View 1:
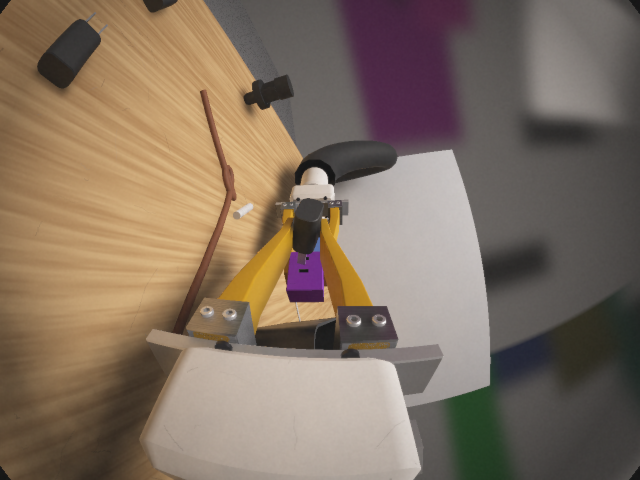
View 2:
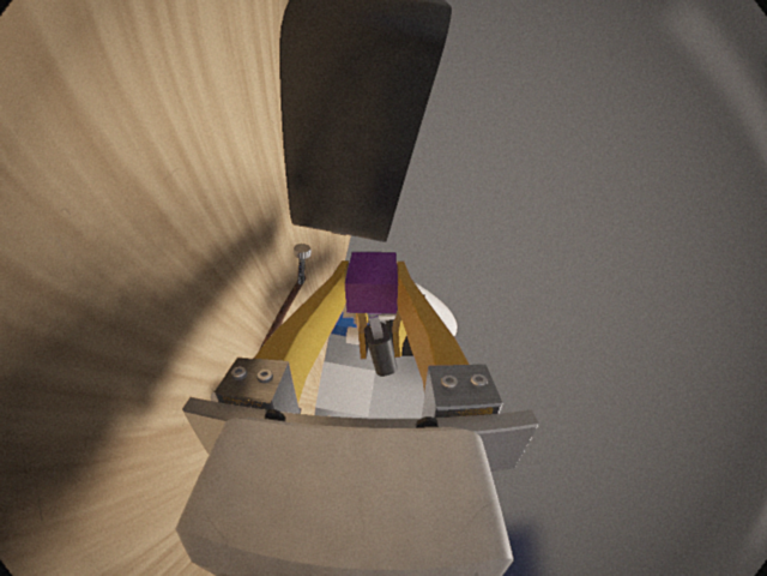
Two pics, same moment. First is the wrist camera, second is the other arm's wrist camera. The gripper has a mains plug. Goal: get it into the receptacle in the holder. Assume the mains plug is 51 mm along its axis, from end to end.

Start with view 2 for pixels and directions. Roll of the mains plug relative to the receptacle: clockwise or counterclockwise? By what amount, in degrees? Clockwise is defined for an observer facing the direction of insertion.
14° clockwise
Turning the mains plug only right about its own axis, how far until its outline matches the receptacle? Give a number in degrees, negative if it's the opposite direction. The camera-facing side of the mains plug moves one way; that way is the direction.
-14
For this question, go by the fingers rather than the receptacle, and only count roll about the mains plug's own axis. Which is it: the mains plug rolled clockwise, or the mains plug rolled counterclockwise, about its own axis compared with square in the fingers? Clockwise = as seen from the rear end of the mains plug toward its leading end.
Clockwise
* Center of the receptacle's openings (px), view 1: (303, 264)
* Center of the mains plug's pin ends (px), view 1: (303, 257)
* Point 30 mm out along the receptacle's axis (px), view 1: (299, 240)
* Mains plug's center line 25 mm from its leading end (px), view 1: (306, 236)
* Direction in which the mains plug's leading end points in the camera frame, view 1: [-0.13, 0.69, 0.71]
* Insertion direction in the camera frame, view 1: [0.05, 0.68, 0.73]
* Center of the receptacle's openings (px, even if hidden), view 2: (370, 299)
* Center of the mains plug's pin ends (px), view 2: (371, 311)
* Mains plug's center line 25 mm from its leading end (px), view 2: (378, 339)
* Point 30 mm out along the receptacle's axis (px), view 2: (371, 335)
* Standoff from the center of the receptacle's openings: 9 mm
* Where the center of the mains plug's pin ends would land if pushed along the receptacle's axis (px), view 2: (371, 299)
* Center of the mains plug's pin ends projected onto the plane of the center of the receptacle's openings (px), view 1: (304, 265)
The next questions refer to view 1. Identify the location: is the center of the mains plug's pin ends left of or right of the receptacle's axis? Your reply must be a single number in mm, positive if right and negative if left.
1
